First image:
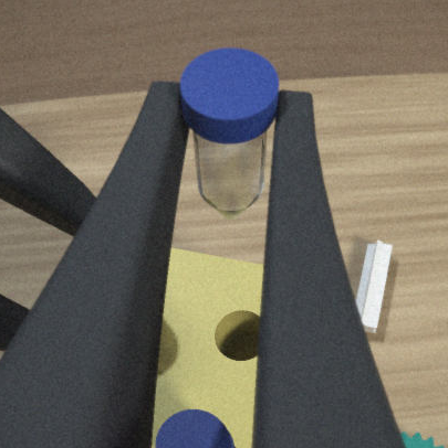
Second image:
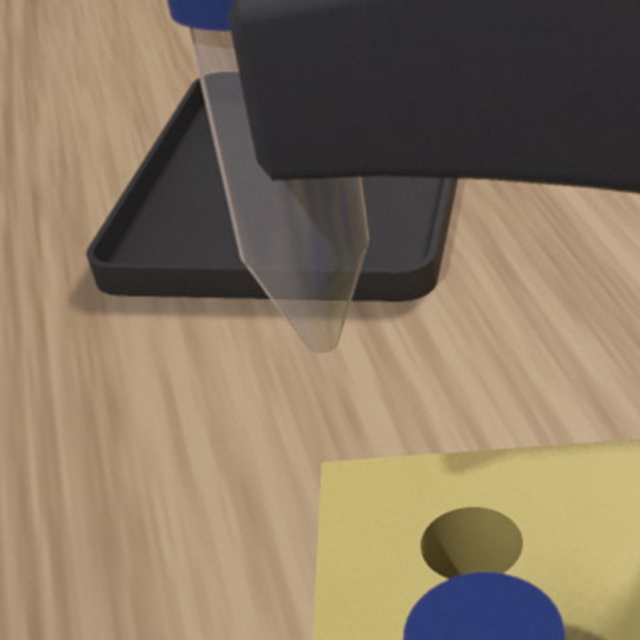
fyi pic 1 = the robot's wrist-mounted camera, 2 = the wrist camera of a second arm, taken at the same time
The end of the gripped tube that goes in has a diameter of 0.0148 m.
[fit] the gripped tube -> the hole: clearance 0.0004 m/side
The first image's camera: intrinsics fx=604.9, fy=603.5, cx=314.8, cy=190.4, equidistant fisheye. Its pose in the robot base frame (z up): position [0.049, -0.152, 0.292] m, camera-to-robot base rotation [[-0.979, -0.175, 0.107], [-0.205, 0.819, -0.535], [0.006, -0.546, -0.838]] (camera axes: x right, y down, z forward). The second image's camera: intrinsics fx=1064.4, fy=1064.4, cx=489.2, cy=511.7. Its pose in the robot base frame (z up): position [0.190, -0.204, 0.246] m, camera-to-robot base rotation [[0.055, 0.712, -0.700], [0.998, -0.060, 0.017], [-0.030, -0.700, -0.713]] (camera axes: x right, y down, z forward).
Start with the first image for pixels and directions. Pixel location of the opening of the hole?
(241, 335)
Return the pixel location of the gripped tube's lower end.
(231, 213)
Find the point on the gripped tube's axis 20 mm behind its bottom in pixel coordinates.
(230, 165)
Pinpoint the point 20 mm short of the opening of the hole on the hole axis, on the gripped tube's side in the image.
(233, 309)
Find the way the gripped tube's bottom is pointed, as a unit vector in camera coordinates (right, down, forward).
[-0.11, 0.54, 0.83]
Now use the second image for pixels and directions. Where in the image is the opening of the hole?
(471, 543)
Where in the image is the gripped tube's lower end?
(322, 345)
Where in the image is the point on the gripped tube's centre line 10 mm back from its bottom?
(309, 271)
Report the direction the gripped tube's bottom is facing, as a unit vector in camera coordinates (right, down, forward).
[0.06, 0.76, 0.64]
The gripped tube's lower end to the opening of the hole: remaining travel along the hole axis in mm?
40.2 mm
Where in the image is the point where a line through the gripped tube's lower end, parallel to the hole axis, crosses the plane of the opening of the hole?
(360, 563)
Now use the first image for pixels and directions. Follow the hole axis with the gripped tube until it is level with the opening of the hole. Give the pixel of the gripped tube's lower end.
(246, 282)
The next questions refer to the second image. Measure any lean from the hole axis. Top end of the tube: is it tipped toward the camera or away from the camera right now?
away
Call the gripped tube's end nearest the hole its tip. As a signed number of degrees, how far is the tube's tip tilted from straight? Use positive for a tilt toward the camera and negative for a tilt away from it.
+6°
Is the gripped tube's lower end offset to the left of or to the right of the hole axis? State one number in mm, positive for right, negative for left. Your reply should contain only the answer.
-16.9
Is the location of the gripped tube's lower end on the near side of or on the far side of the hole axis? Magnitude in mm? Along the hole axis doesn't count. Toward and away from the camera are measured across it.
1.4 mm to the near side
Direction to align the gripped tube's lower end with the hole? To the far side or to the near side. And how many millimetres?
1.4 mm to the far side
